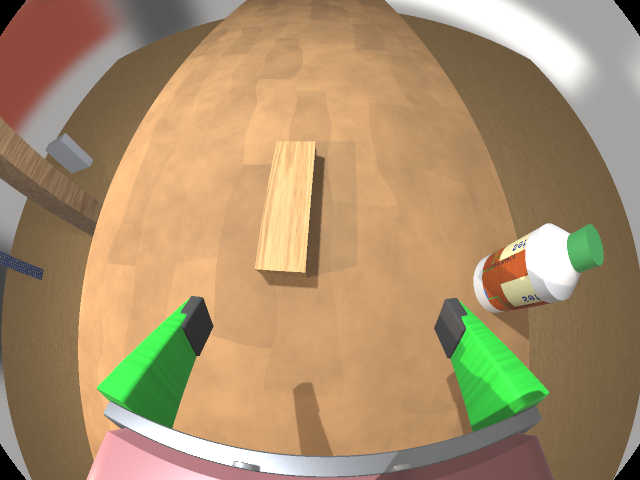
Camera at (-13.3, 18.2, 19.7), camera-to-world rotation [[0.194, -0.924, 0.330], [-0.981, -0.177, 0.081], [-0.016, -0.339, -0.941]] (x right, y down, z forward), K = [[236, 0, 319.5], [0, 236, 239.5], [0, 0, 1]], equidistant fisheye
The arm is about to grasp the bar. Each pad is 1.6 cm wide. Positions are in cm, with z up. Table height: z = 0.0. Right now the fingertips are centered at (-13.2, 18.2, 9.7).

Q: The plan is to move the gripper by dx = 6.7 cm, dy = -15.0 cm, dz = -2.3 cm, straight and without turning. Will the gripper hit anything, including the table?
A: Yes

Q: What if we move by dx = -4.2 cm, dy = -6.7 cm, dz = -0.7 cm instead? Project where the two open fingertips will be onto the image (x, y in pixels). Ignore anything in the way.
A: (337, 429) and (516, 391)

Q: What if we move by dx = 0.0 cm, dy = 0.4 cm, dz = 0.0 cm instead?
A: (202, 310) and (431, 313)

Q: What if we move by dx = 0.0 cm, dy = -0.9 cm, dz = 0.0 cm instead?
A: (225, 317) and (454, 315)

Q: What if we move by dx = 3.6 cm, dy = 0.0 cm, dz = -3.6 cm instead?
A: (251, 258) and (417, 259)

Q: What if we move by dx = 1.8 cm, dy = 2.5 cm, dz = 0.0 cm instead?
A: (178, 262) and (392, 267)

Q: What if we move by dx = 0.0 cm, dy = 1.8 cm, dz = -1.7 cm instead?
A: (195, 305) and (392, 311)

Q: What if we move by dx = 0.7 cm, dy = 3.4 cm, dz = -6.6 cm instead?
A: (212, 296) and (351, 301)

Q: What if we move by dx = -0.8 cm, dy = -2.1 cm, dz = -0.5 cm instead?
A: (251, 342) and (468, 334)
